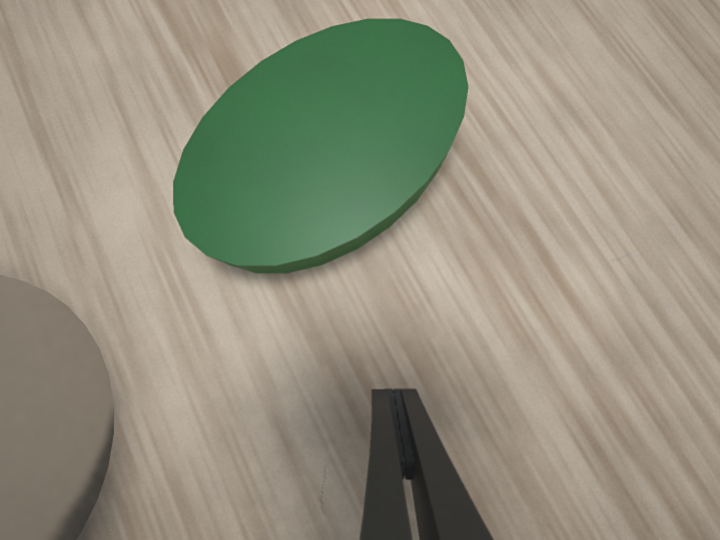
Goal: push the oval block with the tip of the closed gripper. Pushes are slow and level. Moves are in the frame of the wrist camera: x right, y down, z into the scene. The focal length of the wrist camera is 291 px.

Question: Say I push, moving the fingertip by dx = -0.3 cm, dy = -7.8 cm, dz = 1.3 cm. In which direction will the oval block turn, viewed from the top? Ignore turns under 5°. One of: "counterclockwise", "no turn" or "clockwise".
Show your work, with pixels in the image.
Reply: The push goes from (393, 394) to (380, 165).
In the image, it goes mostly up.
The center of mass is at (327, 146).
The push's line passes right of the center of mass.
Pushing up, right of the center of mass, turns it counterclockwise.
Answer: counterclockwise
